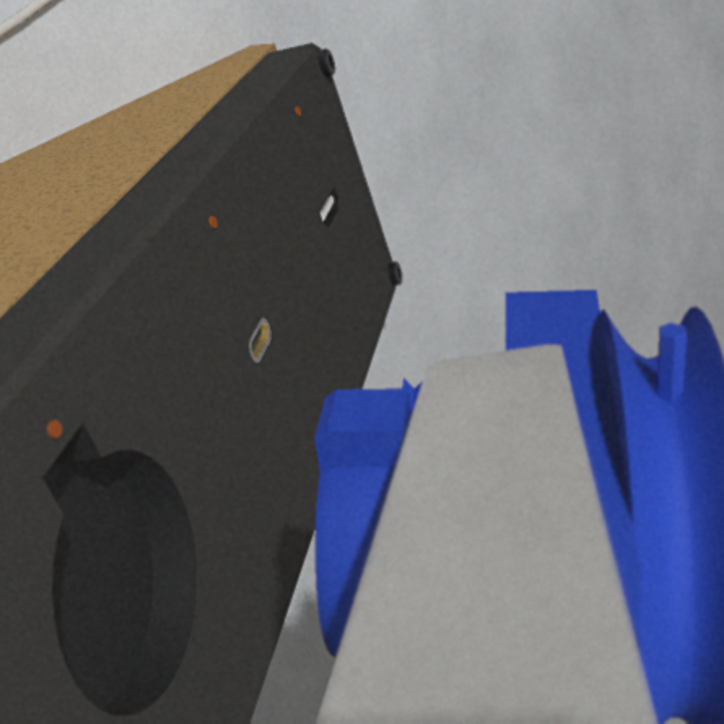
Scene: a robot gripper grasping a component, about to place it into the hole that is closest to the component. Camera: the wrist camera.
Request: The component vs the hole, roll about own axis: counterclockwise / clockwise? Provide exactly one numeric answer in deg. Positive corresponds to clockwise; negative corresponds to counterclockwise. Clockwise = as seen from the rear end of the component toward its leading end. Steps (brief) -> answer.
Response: Across its leading end, its midline runs from (320, 626) to (354, 459)
Matched to the hole, that would run from (319, 622) to (354, 462)
So it's rolled about 2° counterclockwise
Final answer: -2
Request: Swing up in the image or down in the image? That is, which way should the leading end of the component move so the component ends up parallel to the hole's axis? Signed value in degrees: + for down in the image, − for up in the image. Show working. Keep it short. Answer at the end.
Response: Leading end at (339, 534)
30 mm back along its center line: (583, 529)
If it were straight, that would be at (578, 503)
The difference has a component of 27.2 px down in the image
At about 8.66 px/mm, that's 27.2 / 8.66 = 3.1 mm
Its rear end leans asin(3.1 / 30) = 6° that way, so its leading end points up in the image
Final answer: 6
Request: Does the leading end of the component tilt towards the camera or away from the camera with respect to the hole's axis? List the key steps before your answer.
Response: If it were straight, the component would be seen about 69° from end-on
It's seen about 79° from end-on
Its rear end leans 79 - 69 = 10° away from the camera, so its leading end points towards the camera
Final answer: towards
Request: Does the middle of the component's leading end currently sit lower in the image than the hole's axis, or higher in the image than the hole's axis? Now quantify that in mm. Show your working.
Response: Leading end at (339, 534), hole at (133, 577)
Gap along the axis ≈ 26.8 mm
Pushed straight in, it lands at (142, 560)
Its miss has a component of 15.0 px up in the image
Scale that way ≈ 8.21 px/mm
Offset = 15.0 / 8.21 = 1.8 mm
Final answer: higher, 1.8 mm
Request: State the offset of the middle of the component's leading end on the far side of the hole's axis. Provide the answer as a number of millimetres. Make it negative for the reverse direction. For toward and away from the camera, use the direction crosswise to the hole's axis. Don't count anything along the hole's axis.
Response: 2.2
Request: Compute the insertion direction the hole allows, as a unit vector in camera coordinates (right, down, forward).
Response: [-0.97, 0.18, 0.18]
